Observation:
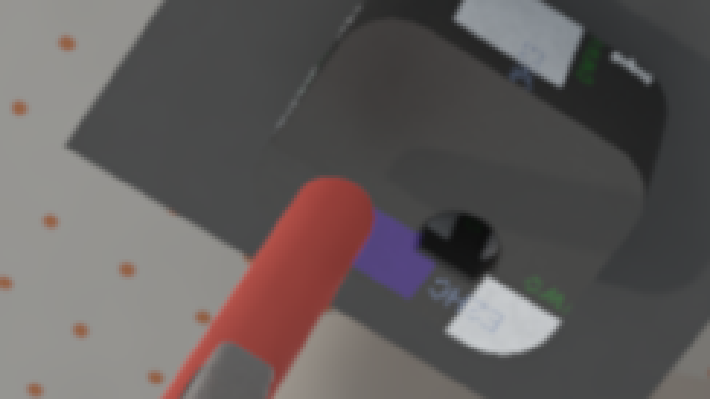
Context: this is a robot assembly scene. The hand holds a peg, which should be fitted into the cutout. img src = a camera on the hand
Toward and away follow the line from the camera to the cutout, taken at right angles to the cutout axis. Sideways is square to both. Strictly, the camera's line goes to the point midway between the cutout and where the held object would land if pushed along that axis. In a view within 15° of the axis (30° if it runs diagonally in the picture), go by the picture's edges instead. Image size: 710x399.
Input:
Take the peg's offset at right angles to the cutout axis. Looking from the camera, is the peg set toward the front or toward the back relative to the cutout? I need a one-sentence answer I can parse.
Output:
It is set toward the front.

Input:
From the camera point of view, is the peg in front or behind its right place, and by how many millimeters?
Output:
In front, 4 mm

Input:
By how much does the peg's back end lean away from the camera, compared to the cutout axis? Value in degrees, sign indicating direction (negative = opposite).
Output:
-0.4

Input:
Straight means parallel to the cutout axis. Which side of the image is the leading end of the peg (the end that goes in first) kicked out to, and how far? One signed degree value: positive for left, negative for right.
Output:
-2.5°

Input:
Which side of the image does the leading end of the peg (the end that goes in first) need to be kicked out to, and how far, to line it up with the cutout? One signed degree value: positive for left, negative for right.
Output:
2.5°

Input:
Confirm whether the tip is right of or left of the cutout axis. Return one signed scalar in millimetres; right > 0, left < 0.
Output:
-11

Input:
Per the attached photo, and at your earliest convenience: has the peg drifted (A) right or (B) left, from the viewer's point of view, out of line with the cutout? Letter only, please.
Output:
B

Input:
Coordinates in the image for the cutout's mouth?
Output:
(457, 249)

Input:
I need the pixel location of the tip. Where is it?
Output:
(335, 212)

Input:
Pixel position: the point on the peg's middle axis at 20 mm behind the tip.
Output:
(252, 344)

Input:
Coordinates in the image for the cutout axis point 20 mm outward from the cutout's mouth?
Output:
(402, 383)

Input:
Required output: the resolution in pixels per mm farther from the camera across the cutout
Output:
9.3

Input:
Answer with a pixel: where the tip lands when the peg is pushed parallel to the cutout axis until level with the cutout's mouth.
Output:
(360, 165)
